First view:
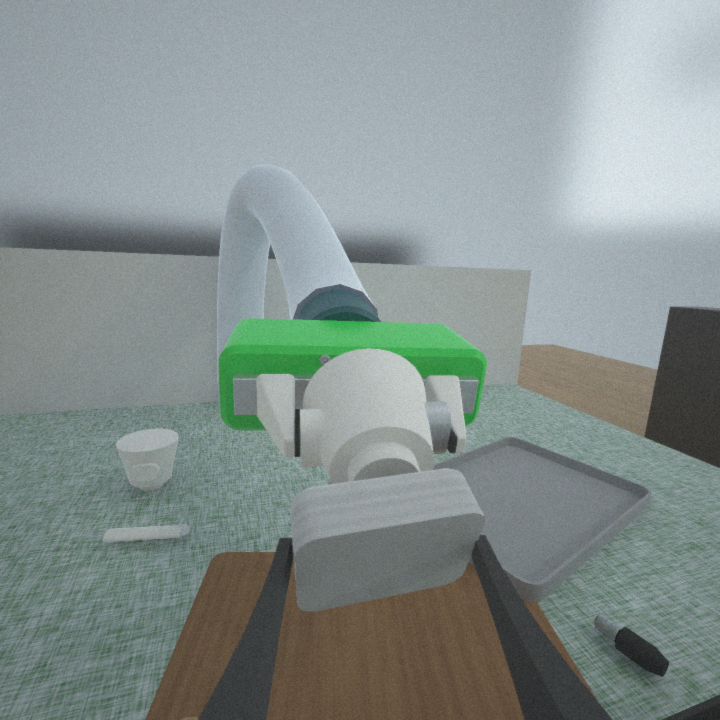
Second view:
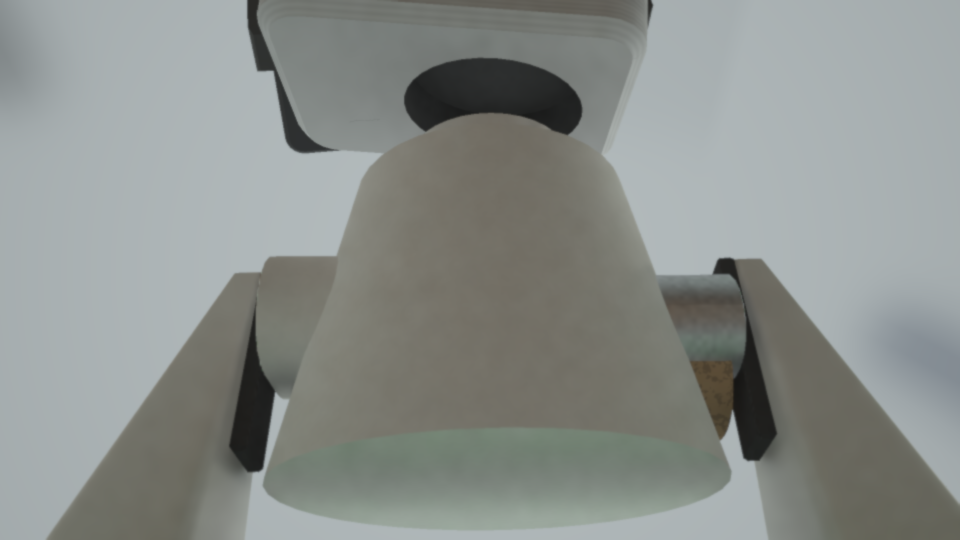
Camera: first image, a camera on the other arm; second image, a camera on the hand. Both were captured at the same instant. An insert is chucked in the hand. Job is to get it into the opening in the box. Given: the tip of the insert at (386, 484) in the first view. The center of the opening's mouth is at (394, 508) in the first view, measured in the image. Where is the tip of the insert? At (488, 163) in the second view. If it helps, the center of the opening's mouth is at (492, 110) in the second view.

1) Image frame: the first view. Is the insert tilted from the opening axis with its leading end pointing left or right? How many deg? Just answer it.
2° left
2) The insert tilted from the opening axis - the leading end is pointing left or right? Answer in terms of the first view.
Left
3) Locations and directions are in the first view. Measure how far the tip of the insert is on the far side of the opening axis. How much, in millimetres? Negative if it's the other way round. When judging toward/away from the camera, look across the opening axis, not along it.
0.2
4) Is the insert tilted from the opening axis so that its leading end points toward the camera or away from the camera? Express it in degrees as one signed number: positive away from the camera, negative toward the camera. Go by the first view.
-9
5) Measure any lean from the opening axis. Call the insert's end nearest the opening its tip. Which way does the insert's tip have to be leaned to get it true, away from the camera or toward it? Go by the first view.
Away
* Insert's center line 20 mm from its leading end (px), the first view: (375, 444)
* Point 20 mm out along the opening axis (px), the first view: (377, 458)
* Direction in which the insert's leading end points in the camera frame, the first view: [0.13, 0.46, -0.88]
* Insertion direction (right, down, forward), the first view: [0.21, 0.58, -0.79]
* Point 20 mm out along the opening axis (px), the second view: (482, 234)
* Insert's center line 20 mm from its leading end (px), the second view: (491, 288)
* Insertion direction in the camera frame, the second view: [0.07, -0.94, 0.33]
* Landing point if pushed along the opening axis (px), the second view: (492, 109)
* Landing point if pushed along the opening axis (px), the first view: (394, 508)
